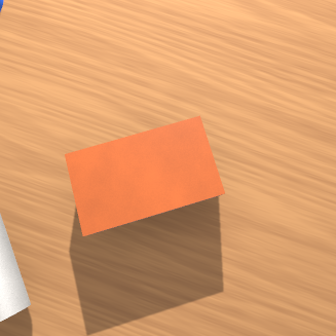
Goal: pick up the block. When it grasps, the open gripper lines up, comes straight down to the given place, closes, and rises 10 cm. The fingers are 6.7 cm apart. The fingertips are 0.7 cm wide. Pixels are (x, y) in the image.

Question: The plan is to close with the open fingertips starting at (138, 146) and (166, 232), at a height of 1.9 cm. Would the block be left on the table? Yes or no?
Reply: Yes
